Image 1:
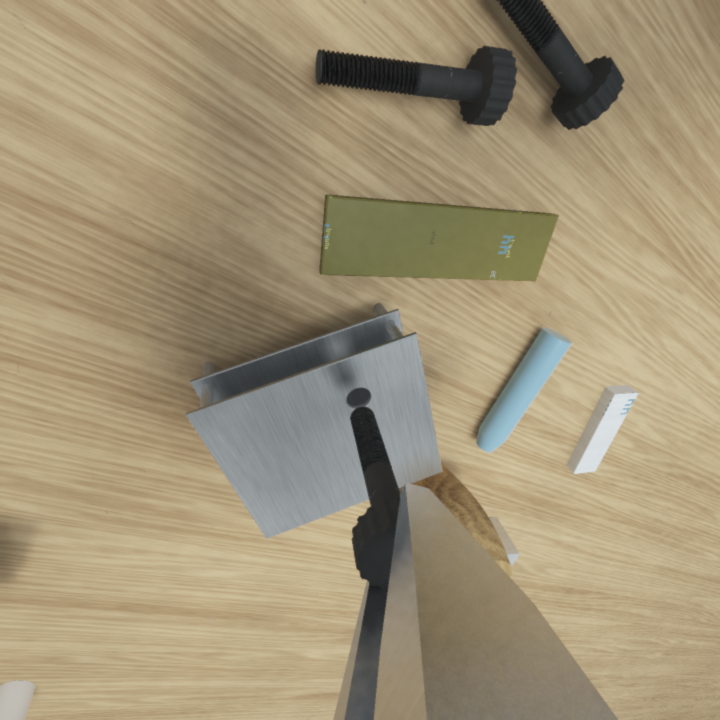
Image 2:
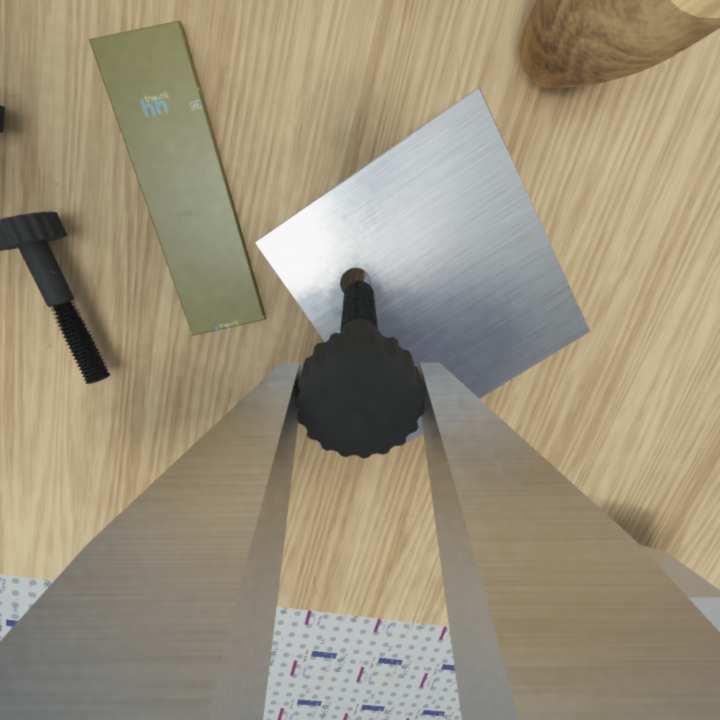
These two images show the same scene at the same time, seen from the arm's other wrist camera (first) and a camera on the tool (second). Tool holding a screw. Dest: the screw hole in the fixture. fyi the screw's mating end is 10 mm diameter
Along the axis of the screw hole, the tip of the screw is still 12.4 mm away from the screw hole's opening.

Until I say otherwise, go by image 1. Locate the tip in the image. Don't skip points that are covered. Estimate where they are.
(362, 416)
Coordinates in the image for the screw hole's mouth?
(358, 398)
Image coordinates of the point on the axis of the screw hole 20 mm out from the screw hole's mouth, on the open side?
(371, 429)
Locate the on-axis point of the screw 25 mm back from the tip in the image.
(373, 456)
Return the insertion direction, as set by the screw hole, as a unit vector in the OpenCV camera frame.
[-0.25, -0.52, 0.82]
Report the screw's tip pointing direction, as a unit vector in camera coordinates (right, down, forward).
[-0.15, -0.42, 0.89]
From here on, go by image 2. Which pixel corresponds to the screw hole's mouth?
(355, 283)
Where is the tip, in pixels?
(359, 294)
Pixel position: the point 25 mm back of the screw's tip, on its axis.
(359, 323)
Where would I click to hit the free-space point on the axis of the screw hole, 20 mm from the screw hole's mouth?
(360, 292)
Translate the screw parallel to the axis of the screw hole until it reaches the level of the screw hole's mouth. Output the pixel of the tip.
(356, 288)
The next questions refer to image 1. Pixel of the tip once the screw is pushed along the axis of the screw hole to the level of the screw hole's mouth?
(354, 398)
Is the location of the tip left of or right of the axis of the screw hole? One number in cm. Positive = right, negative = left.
-0.17
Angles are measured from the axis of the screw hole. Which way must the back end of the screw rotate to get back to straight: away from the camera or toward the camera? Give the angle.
Away from the camera, 8.4°
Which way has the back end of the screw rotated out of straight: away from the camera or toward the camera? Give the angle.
Toward the camera, 8.4°
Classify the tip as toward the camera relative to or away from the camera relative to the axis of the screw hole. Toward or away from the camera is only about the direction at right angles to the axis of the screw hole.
toward
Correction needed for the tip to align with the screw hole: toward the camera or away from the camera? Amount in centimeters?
0.10 cm away
